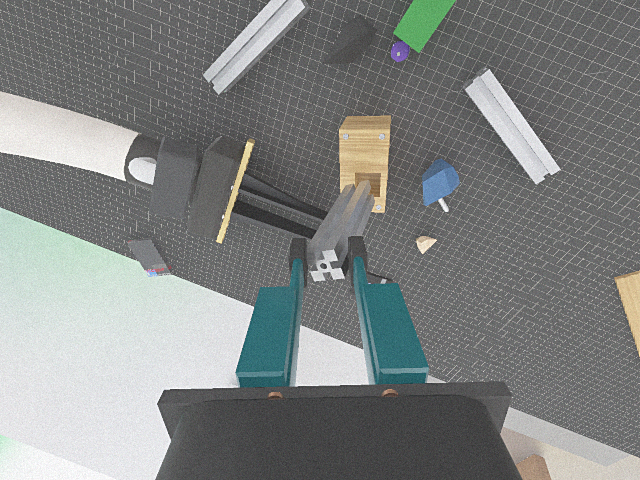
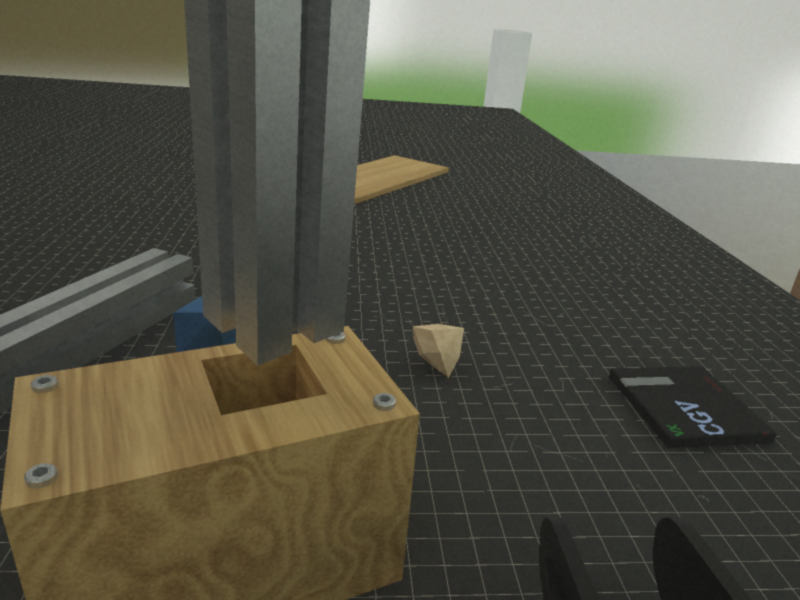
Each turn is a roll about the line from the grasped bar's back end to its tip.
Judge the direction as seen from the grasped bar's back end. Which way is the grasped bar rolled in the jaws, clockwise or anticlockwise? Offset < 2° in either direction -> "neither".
Anticlockwise

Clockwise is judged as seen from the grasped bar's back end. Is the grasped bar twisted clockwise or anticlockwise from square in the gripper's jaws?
Anticlockwise

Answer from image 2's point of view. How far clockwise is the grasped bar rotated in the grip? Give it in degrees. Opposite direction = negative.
-18.3

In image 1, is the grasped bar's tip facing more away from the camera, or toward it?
Away

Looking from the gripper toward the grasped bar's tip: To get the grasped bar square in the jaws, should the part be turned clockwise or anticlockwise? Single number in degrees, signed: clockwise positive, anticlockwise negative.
+18.3
